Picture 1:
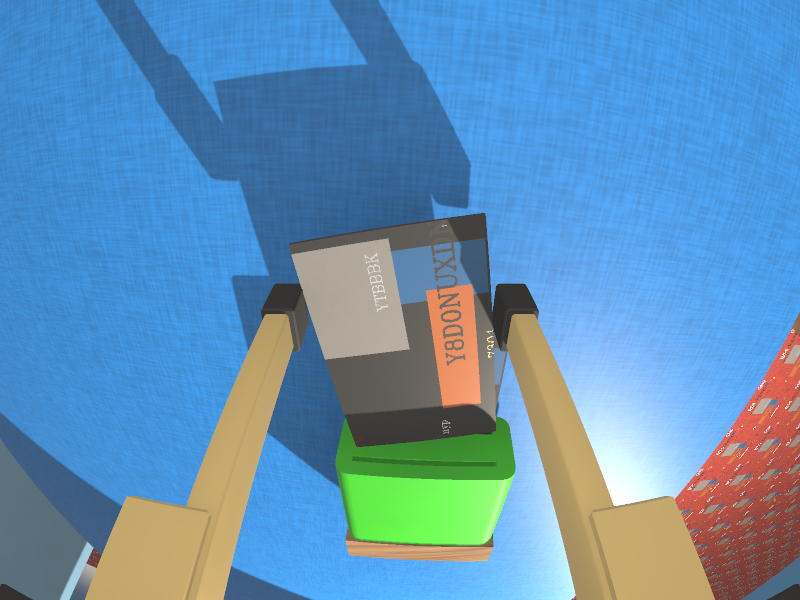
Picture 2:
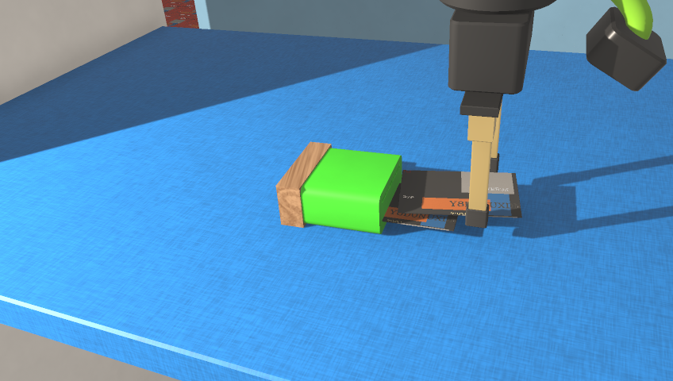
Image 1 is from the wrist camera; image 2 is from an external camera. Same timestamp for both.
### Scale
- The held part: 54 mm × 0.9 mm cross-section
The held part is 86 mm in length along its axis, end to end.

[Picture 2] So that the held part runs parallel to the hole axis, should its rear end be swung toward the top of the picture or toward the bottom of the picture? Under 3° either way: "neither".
down
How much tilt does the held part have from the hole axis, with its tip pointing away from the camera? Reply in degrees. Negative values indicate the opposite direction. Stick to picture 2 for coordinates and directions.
-8
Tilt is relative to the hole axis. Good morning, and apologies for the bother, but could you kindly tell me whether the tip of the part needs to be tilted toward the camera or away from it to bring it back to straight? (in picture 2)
Away
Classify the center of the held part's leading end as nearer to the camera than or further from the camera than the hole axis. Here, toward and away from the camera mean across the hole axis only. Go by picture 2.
further
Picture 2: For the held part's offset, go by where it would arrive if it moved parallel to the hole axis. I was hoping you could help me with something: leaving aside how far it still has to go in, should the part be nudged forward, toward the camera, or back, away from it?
forward
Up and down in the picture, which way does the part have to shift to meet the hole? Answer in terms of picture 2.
Up
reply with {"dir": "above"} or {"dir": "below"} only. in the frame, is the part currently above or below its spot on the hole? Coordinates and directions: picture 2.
{"dir": "below"}
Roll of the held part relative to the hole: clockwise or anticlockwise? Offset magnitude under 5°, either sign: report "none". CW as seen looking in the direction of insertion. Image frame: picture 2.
none
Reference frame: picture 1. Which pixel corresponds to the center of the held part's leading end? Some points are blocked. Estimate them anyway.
(425, 440)
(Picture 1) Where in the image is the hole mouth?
(424, 462)
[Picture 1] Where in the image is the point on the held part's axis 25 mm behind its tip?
(416, 394)
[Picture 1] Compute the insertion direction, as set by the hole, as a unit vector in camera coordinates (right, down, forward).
[0.00, 0.85, 0.53]
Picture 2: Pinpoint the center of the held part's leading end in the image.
(400, 190)
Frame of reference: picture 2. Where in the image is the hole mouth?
(391, 182)
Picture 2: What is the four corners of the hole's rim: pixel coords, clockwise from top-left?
(399, 163), (399, 166), (381, 203), (381, 201)
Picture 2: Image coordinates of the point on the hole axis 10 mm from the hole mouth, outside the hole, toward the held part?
(404, 184)
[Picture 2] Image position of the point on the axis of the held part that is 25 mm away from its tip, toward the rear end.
(433, 191)
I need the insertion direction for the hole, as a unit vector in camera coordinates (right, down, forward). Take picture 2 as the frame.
[-0.95, -0.12, 0.30]
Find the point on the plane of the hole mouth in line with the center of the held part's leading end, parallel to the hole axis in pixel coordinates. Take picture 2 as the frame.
(391, 189)
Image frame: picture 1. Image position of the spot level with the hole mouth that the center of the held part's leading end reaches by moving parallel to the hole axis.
(424, 450)
